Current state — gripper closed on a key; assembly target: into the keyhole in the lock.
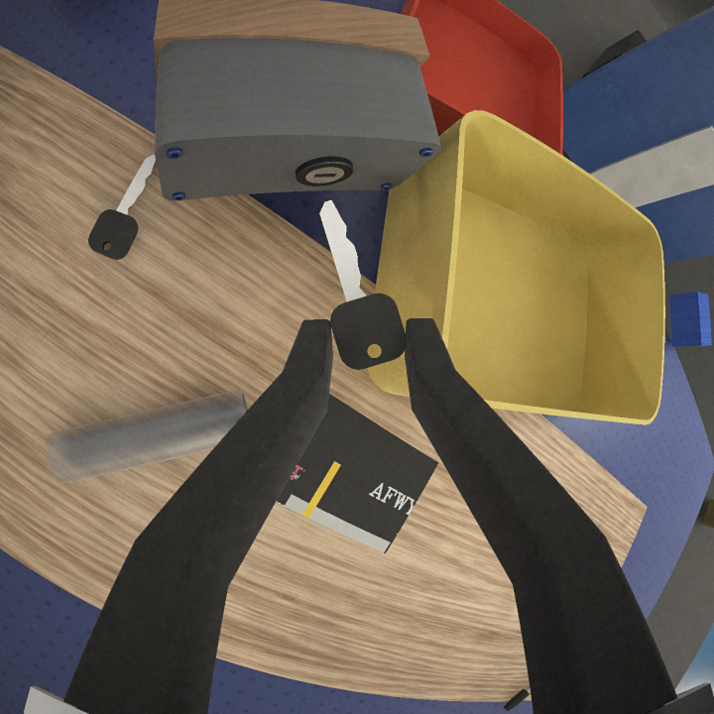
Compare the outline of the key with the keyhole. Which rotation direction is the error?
Counterclockwise
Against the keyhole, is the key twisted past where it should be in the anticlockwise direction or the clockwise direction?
anticlockwise
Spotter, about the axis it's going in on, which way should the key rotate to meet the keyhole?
Clockwise
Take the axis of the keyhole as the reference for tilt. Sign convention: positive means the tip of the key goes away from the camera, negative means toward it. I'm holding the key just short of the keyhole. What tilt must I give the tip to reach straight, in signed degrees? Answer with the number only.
-2
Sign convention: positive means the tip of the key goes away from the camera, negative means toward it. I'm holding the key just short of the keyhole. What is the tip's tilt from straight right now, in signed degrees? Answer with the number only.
2
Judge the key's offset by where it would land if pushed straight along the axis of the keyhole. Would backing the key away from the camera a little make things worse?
No
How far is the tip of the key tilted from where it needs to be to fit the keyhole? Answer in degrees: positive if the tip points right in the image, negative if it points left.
-8°
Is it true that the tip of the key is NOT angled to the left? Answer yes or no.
no
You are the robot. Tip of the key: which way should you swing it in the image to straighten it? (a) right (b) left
a
